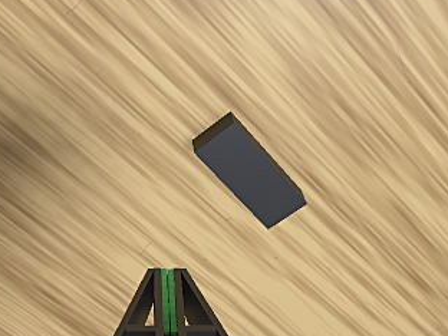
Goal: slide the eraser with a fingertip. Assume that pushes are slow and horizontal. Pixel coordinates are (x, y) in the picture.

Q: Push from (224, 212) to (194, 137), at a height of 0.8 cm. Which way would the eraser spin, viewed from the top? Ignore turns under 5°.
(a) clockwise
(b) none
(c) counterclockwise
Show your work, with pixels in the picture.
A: In the picture, it goes mostly up.
The center of mass is at (249, 172).
The push's line passes left of the center of mass.
Pushing up, left of the center of mass, turns it clockwise.
Answer: a
